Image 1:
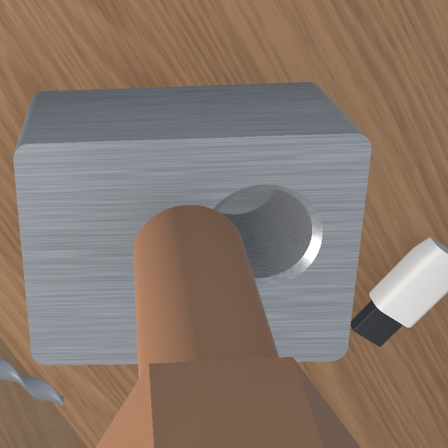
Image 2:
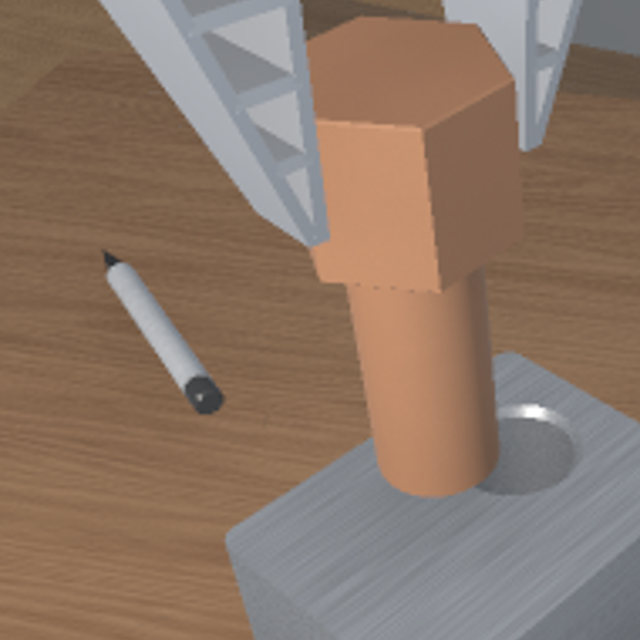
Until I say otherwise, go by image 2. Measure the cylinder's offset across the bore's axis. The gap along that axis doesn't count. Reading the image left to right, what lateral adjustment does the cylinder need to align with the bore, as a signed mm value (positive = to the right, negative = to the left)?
+17 mm
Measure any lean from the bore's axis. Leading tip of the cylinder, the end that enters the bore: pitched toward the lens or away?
Away
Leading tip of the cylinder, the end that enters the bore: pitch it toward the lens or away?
Toward the lens
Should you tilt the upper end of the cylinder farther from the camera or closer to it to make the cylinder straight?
farther
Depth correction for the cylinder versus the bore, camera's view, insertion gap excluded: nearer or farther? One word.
farther
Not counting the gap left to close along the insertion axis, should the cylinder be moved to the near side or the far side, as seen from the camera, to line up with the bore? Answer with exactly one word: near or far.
far
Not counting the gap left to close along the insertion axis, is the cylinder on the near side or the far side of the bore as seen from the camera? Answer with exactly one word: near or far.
near
